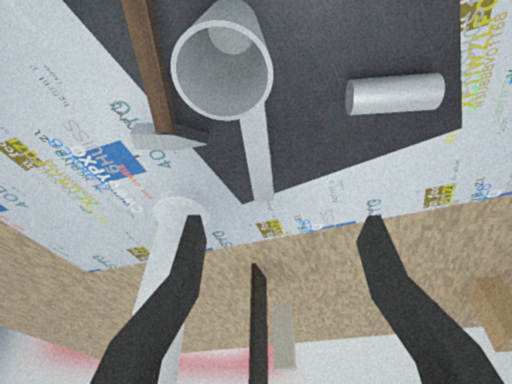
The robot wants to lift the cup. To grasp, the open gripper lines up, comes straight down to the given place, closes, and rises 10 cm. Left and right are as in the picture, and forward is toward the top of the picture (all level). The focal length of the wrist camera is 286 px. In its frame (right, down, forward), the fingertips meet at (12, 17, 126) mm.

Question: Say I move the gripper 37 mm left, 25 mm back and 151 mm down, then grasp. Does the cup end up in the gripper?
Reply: No.
